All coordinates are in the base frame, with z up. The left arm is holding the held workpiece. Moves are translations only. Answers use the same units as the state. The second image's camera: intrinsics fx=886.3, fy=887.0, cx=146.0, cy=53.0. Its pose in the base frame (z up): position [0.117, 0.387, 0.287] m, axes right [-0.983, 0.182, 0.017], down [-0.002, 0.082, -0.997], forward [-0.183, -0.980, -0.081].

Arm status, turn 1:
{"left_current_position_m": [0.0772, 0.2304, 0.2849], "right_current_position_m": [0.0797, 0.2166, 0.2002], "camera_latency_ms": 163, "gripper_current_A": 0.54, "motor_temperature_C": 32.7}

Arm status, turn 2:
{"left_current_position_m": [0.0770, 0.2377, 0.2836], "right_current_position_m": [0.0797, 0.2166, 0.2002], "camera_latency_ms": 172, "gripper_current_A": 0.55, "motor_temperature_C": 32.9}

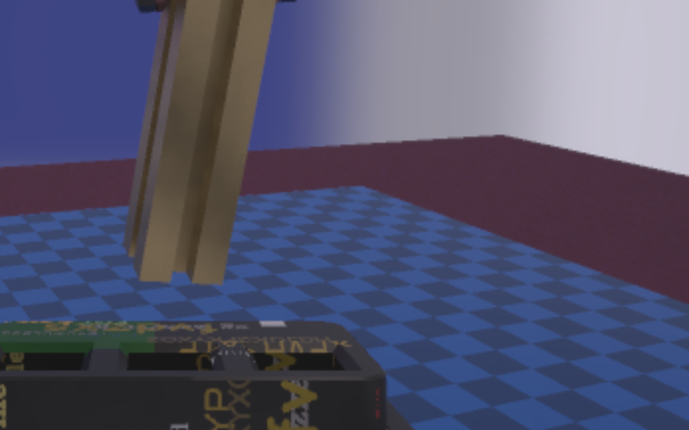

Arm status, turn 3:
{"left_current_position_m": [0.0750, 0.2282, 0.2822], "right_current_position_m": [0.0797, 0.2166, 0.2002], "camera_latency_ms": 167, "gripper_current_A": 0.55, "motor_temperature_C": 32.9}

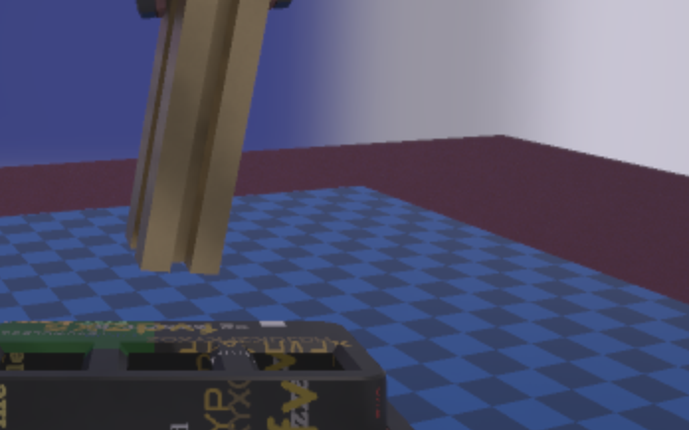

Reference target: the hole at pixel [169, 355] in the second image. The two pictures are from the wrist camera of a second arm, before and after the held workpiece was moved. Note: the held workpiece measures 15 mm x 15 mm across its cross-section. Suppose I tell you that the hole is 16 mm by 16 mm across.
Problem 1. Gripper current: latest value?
0.55 A
